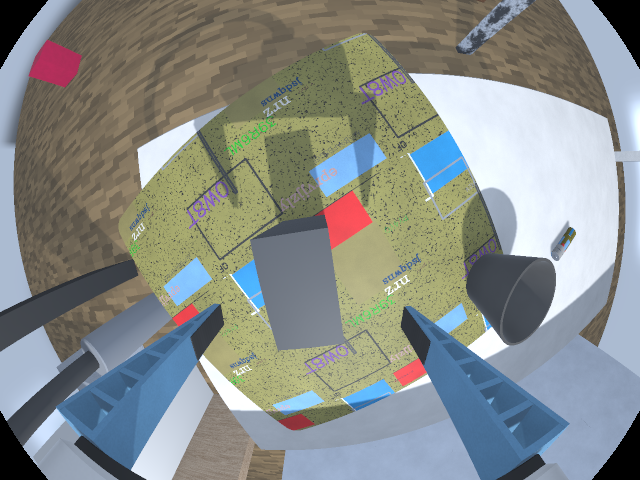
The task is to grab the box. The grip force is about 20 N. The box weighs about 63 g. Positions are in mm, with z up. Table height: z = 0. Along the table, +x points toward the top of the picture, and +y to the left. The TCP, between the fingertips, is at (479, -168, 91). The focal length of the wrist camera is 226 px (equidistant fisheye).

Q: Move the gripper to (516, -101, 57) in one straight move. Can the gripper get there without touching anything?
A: No

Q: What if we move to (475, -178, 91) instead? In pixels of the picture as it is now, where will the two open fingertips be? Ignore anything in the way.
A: (237, 321) and (415, 321)

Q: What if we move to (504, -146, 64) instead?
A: (204, 261) and (361, 264)

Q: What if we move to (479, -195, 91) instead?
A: (264, 317) and (440, 312)

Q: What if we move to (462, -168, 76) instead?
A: (234, 325) and (392, 327)

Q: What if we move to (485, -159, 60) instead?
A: (226, 285) and (377, 288)

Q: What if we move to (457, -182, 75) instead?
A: (254, 332) and (408, 331)
